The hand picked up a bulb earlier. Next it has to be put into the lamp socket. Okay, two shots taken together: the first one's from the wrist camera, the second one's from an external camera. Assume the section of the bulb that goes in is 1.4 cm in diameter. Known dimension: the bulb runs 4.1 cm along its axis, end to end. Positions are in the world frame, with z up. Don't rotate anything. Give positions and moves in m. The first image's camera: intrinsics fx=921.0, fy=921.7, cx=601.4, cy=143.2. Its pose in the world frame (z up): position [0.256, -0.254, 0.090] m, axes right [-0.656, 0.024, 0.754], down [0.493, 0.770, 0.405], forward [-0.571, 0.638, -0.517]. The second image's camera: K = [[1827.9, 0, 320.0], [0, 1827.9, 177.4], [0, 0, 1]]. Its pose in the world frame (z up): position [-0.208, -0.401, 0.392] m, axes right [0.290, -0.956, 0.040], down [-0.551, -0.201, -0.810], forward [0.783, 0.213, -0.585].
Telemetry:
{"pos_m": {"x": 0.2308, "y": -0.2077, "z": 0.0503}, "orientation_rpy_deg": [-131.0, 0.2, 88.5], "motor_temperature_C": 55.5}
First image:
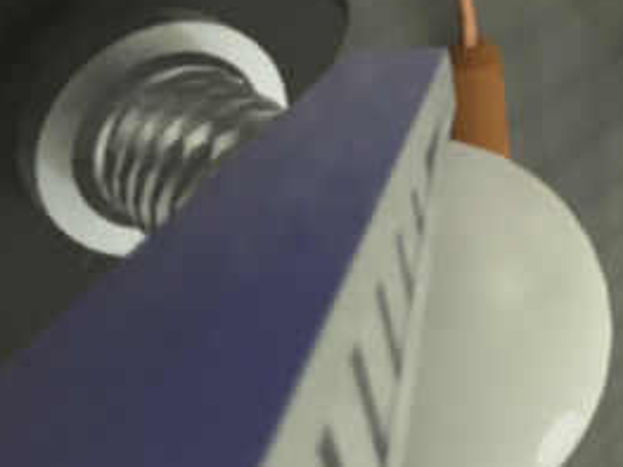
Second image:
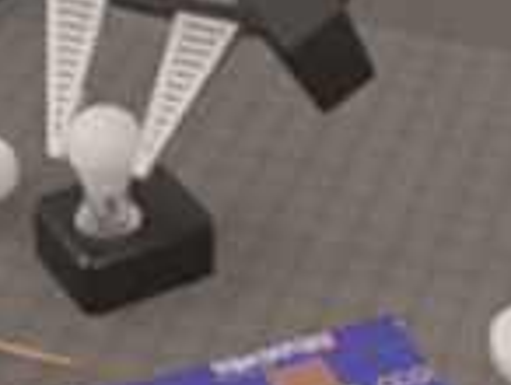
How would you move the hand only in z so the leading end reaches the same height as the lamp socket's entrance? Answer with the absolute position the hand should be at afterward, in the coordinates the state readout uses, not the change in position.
{"x": 0.2308, "y": -0.2077, "z": 0.0501}
